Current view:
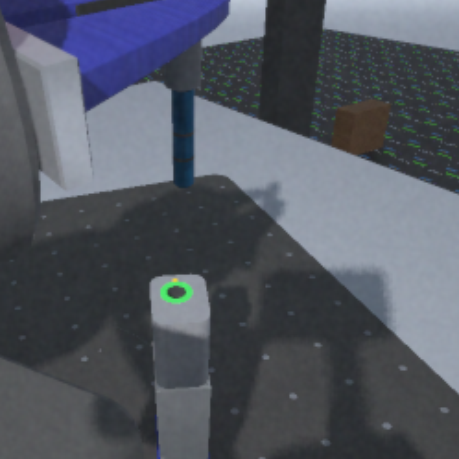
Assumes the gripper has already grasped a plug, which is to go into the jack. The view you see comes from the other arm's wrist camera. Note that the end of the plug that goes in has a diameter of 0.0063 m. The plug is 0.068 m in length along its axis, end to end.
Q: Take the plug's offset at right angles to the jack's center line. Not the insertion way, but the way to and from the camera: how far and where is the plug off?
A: 2.3 mm too far from the camera

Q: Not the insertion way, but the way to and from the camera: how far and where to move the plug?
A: 2.3 mm closer to the camera

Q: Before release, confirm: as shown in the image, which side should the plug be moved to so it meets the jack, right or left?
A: Left

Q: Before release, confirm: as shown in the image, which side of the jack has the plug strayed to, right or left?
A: Right

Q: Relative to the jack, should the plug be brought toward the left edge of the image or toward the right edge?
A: It should be brought toward the left edge.
